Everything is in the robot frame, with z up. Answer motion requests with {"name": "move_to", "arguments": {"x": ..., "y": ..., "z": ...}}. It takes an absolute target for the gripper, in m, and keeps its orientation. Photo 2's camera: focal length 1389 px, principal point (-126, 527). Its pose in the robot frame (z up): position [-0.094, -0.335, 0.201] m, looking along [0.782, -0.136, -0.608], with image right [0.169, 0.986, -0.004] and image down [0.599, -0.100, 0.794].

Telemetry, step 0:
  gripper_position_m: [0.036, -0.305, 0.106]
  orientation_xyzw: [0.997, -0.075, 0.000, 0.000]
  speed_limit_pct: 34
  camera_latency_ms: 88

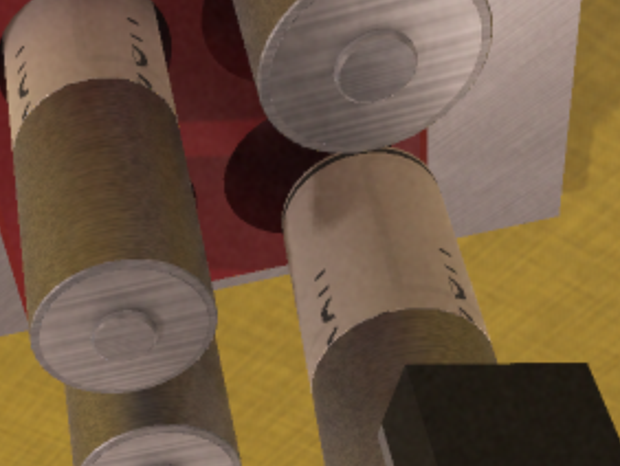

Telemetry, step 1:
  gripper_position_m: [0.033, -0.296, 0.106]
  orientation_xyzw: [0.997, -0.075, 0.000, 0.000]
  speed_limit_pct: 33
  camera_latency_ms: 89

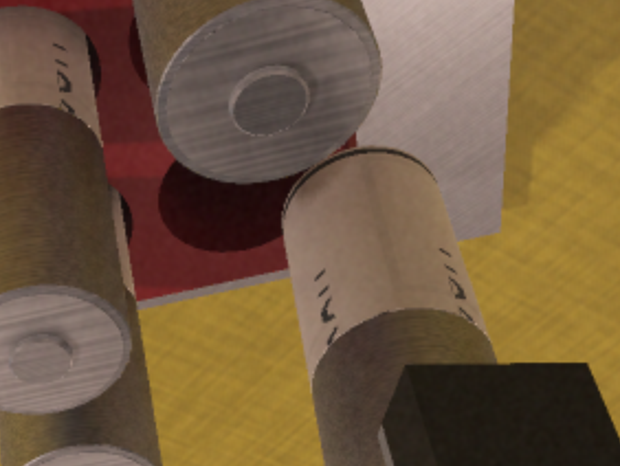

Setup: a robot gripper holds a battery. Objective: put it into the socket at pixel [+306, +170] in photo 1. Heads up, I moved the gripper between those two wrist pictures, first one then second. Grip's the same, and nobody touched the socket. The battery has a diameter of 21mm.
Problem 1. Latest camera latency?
89 ms

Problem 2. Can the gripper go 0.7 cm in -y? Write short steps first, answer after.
Now at [0.033, -0.296, 0.106]
Move by [0.000, -0.007, 0.000]
x: 0.033 + 0.000 = 0.033
y: -0.296 - 0.007 = -0.303
z: 0.106 + 0.000 = 0.106
So: {"name": "move_to", "arguments": {"x": 0.033, "y": -0.303, "z": 0.106}}
